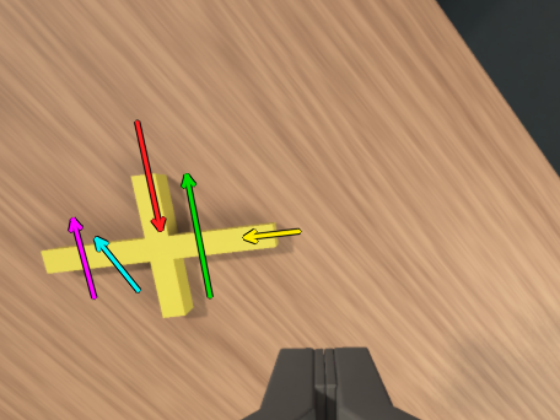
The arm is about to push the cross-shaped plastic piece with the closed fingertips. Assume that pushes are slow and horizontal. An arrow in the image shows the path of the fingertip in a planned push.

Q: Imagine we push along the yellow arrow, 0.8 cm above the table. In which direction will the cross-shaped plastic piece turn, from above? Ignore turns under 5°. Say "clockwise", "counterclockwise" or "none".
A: none
